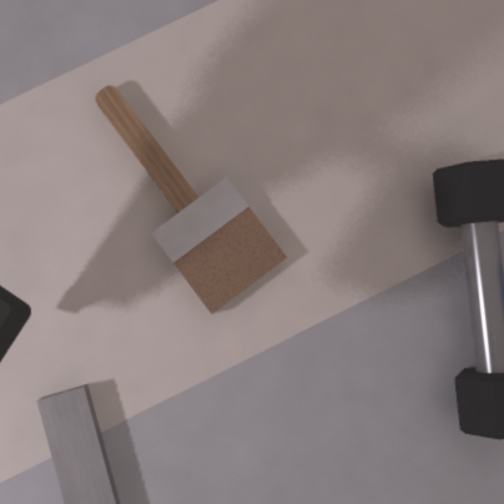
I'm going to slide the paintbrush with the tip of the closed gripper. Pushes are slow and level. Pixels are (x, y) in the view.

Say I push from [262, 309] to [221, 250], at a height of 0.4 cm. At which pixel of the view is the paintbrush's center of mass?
[194, 213]

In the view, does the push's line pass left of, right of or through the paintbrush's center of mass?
Through it

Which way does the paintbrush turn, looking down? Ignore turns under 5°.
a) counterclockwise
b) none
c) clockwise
b
